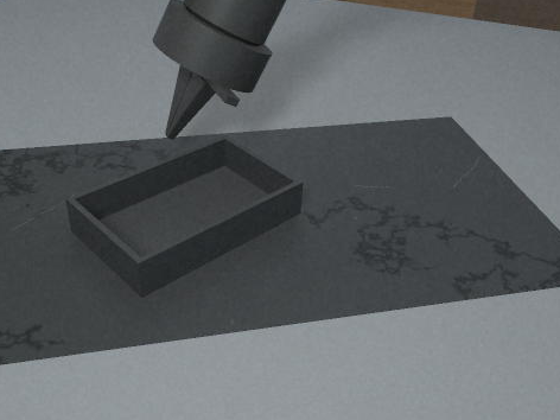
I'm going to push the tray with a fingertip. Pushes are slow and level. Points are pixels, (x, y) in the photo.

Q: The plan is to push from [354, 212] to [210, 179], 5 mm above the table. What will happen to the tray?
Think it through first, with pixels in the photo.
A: In the photo, it goes mostly left.
The center of mass is at [189, 211]. Projected to the push's height, it's at [189, 216].
The push's line passes above the center of mass.
Pushing left, above the center of mass, turns it counterclockwise.
Answer: It slides, and turns counterclockwise by about 20° (seen from above).
